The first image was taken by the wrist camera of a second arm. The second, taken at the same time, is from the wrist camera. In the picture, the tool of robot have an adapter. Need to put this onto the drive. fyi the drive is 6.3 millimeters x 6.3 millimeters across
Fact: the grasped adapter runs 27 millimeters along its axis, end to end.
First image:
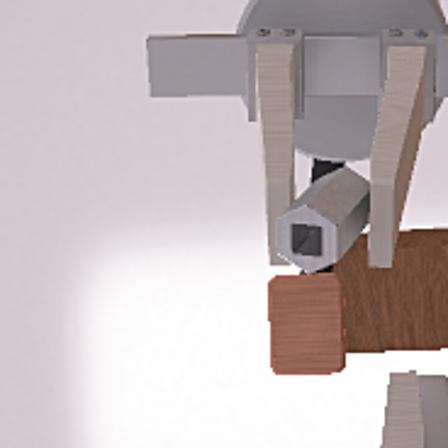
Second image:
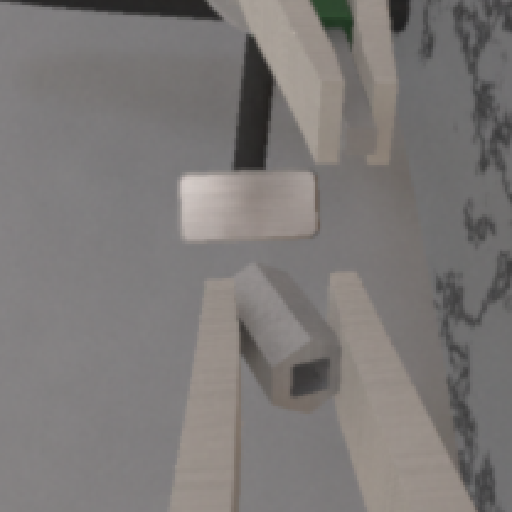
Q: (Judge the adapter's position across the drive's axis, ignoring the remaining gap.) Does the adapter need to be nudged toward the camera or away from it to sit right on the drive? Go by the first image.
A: Away from it

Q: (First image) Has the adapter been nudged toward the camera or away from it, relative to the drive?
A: Toward it

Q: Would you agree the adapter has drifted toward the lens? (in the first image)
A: Yes

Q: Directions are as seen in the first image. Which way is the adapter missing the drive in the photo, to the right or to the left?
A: It's missing it to the left.

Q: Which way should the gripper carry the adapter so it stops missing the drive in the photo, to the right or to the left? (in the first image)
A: It should carry it to the right.

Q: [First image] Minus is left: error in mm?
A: -22 mm

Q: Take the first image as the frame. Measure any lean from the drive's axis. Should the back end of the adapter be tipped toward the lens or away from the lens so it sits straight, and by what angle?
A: Toward the lens, 7.0°

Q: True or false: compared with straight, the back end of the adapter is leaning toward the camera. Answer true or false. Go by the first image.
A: false

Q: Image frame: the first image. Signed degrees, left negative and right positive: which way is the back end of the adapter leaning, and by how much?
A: +17.4°
